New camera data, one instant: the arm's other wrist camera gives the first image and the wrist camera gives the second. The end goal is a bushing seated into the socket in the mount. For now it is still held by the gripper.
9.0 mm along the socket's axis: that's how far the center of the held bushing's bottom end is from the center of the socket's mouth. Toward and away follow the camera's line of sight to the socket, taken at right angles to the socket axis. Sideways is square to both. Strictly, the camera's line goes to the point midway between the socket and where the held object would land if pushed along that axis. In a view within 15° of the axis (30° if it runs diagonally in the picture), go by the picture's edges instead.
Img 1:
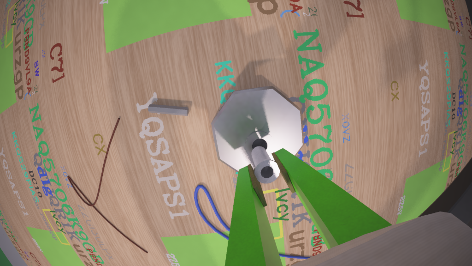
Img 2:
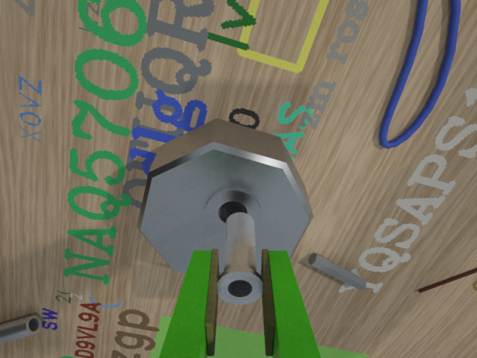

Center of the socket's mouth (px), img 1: (259, 146)
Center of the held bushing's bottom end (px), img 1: (258, 153)
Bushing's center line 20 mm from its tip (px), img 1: (263, 163)
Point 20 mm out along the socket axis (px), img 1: (264, 154)
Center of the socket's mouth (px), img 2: (232, 213)
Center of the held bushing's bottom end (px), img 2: (240, 223)
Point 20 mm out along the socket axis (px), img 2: (231, 246)
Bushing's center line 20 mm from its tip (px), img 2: (240, 260)
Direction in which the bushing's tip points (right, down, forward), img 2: [0.00, -0.51, 0.86]
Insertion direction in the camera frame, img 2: [0.01, -0.53, 0.85]
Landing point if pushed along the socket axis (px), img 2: (240, 209)
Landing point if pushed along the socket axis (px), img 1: (257, 149)

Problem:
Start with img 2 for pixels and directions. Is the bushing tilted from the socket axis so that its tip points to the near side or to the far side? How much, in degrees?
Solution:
0.8° to the far side

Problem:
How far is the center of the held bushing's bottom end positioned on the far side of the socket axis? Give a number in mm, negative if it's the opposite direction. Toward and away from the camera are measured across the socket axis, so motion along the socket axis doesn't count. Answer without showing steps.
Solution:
-2

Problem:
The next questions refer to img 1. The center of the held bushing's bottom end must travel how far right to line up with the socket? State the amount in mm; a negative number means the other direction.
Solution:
3

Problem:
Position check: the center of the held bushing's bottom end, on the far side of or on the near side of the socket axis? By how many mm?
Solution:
2 mm to the far side
